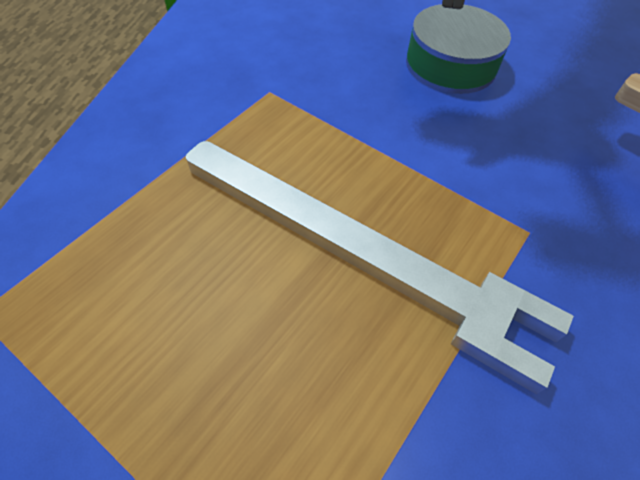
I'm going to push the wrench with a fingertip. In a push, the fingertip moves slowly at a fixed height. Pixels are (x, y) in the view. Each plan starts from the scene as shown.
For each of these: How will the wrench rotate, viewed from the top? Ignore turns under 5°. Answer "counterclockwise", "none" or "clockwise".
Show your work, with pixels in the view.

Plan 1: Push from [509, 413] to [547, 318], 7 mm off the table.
Center of mass: [368, 250]
Looking along the push, its line passes 115 mm right of the center of mass.
Pushing on the right turns it counterclockwise.
Answer: counterclockwise

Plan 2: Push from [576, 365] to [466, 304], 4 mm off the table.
Center of mass: [368, 250]
Looking along the push, its line passes 2 mm right of the center of mass.
That leaves almost no lever to turn it.
Answer: none
